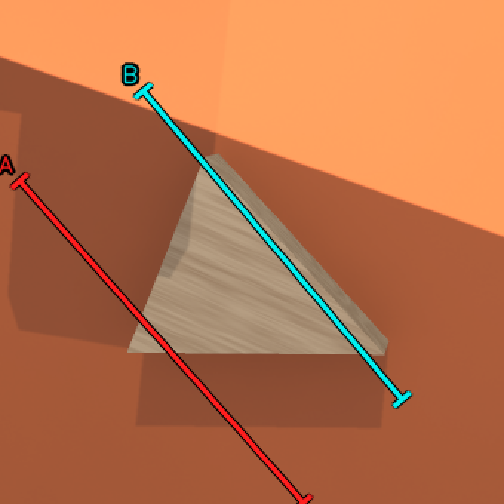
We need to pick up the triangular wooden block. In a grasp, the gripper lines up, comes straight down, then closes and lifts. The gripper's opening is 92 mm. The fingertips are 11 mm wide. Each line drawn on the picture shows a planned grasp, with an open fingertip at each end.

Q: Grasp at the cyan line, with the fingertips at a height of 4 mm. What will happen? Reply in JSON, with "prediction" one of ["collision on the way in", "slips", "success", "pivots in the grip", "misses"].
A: {"prediction": "success"}
